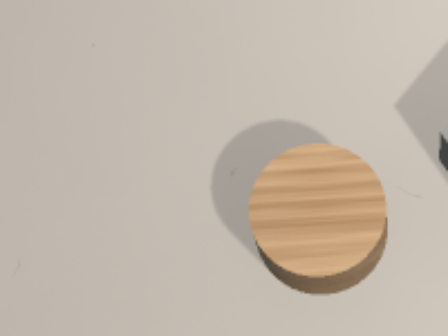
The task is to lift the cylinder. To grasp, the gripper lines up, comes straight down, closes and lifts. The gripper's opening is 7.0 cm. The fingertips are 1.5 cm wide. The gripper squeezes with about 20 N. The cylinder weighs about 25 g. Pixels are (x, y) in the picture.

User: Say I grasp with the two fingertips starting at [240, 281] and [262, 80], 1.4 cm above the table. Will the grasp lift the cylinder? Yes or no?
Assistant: No
